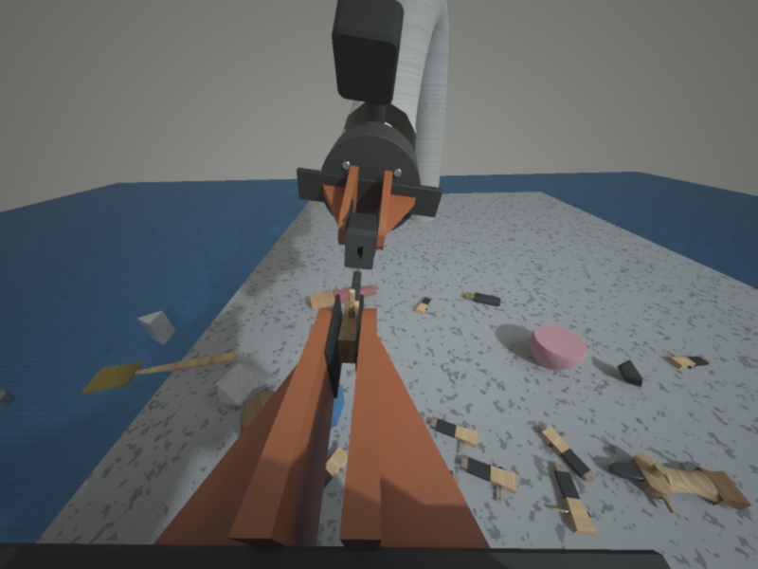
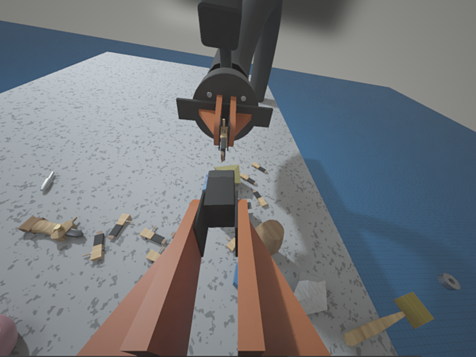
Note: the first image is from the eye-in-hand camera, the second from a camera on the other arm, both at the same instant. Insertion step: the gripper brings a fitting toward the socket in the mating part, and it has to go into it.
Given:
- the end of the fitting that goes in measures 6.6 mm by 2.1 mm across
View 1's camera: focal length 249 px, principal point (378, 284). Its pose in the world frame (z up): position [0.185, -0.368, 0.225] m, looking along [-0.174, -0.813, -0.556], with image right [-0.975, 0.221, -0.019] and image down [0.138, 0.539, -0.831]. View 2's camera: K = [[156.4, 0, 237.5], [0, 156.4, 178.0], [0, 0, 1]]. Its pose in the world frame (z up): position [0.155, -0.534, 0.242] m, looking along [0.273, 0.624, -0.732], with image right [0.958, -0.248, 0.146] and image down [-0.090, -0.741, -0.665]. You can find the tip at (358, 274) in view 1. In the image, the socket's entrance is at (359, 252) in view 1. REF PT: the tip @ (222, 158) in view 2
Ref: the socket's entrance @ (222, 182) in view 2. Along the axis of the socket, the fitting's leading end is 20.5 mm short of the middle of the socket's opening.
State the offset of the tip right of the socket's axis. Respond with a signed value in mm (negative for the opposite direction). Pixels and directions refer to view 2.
-0.9
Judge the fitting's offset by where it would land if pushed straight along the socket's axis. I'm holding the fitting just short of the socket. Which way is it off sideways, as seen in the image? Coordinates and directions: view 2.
Left.
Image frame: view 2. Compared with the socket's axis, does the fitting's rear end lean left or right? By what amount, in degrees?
0°
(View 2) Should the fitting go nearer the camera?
No
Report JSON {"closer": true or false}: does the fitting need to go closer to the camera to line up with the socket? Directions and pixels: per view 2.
{"closer": false}
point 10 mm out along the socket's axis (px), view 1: (358, 264)
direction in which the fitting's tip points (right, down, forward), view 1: [0.01, -0.63, 0.77]
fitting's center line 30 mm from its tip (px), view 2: (224, 137)
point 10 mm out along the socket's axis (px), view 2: (223, 171)
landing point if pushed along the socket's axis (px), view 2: (221, 179)
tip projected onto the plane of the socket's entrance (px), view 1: (361, 248)
